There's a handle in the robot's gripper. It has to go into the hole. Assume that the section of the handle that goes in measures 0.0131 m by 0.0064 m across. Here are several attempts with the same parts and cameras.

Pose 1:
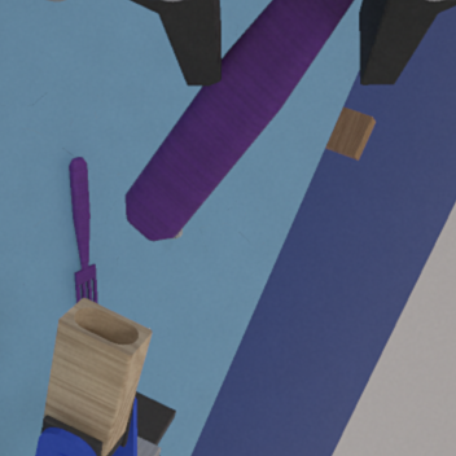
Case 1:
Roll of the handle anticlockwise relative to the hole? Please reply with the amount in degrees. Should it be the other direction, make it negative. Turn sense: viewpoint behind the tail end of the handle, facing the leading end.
2
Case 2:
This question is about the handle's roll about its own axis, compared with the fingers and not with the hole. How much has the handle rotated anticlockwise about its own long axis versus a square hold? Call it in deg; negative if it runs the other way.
-21
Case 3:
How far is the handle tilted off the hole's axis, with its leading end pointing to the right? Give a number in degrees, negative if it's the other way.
-19
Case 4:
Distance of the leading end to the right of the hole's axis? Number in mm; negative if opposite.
2.7

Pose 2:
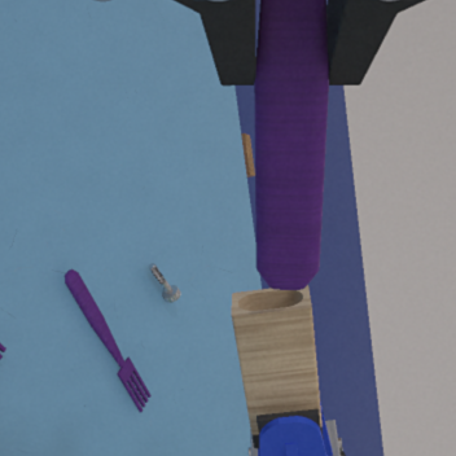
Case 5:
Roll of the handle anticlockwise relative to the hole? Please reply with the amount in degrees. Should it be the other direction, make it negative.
-3
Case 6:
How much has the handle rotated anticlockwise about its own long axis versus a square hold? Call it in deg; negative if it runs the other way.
-3
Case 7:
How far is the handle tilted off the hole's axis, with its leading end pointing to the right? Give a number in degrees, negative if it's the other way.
-7
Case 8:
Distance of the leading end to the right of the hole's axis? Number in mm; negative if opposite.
4.1

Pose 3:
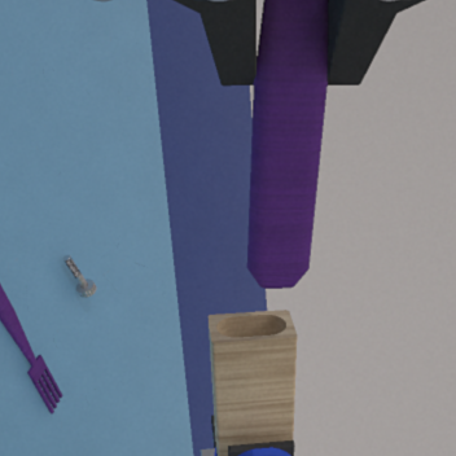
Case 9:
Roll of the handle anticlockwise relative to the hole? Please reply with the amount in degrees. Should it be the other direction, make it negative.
1
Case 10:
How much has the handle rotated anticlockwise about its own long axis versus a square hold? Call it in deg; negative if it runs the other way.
8
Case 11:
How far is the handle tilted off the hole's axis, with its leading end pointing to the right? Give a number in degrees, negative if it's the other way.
-3
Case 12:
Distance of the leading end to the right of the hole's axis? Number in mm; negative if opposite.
5.5

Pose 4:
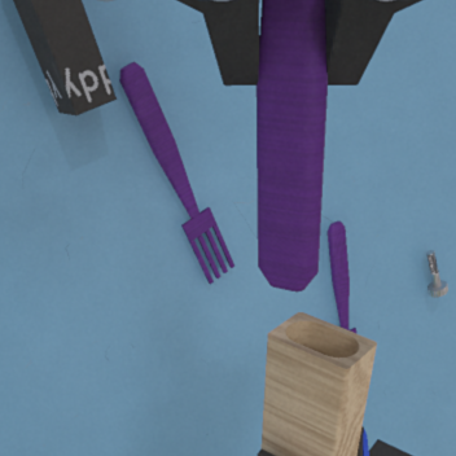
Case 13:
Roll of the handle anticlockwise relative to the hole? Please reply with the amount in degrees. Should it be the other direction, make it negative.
11
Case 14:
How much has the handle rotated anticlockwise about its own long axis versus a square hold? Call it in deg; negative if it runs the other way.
-26
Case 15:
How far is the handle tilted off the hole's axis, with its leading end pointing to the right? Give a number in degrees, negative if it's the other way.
3
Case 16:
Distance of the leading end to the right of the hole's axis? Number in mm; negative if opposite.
-8.1

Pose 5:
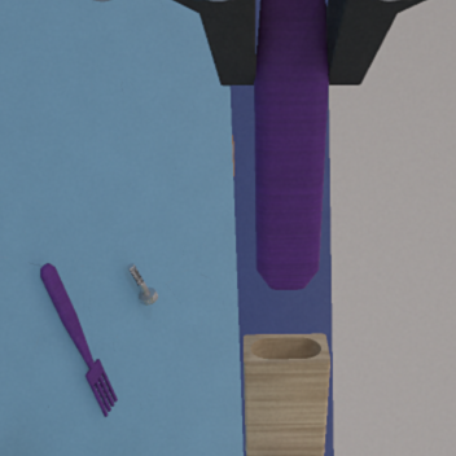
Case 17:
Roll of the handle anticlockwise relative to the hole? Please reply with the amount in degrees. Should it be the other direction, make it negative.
0
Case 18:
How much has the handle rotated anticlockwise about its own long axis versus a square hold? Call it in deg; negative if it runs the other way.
0
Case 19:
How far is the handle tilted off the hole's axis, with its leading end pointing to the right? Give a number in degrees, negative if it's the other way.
0
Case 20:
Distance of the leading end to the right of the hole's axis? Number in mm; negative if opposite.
0.0

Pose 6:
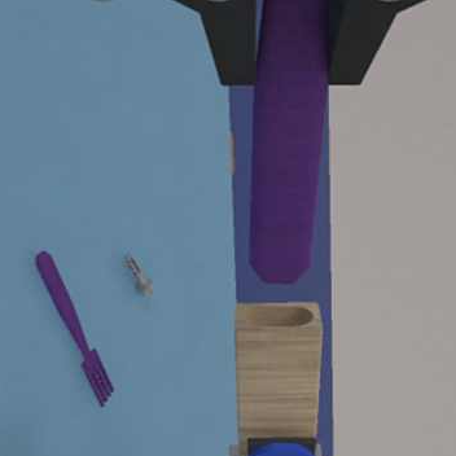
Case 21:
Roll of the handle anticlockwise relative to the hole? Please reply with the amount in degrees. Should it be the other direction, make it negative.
0
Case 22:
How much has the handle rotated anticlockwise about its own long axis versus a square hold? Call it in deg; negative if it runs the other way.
0
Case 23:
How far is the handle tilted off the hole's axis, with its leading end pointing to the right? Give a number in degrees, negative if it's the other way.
-2
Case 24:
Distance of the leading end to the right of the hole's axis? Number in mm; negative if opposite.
0.2

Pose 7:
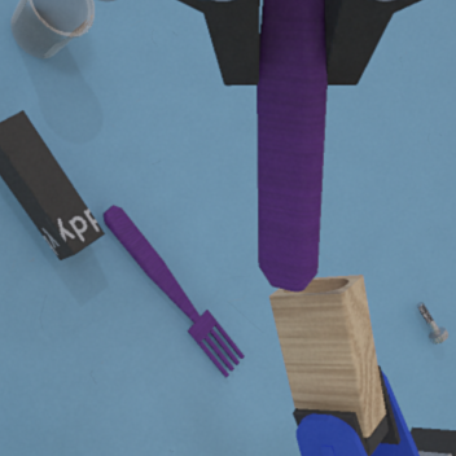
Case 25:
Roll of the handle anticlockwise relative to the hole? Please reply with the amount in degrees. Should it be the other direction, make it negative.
1
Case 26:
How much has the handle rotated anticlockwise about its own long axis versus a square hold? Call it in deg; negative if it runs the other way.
-29
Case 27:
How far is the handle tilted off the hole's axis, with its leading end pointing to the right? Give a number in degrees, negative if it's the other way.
-12
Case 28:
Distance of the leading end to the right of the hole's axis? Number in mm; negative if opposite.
-6.0

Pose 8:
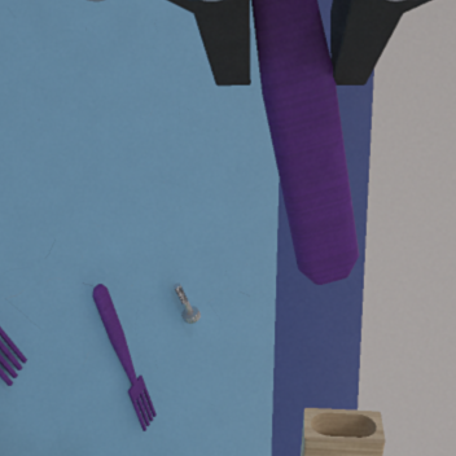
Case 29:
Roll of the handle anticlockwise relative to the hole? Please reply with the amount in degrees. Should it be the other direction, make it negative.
11
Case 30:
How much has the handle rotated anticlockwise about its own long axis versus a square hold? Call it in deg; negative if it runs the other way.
7
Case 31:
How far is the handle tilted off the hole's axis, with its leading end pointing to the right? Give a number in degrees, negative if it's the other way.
13
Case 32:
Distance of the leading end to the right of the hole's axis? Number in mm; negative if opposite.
-6.4
